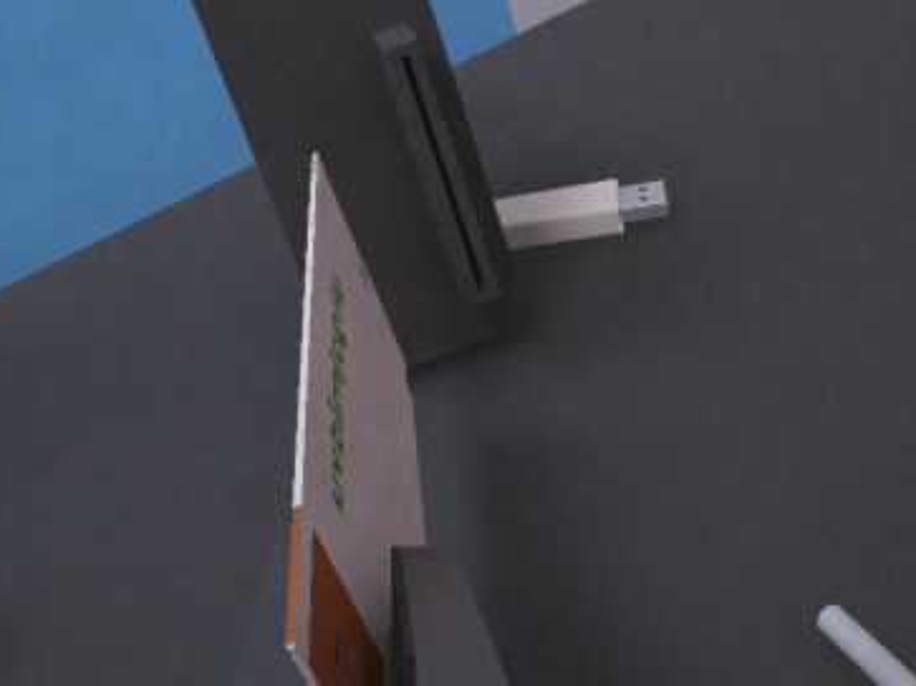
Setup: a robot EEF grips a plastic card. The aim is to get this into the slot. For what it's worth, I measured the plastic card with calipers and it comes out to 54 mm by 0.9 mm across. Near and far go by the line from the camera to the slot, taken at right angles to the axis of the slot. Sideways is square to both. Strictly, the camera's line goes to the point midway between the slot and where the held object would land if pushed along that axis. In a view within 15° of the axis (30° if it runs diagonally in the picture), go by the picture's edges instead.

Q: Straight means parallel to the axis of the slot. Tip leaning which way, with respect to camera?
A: Toward the camera.
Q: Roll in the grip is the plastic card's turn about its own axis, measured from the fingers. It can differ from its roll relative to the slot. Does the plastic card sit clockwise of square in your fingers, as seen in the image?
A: No
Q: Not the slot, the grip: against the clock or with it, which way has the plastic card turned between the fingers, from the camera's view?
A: against
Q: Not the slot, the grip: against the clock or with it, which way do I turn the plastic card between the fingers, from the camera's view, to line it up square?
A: with
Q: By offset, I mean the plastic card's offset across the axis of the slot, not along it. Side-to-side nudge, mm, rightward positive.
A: 22 mm
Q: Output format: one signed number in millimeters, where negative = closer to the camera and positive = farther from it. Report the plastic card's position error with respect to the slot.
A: 3
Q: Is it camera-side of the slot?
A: No.
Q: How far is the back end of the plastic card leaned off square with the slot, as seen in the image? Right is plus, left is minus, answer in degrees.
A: -11°
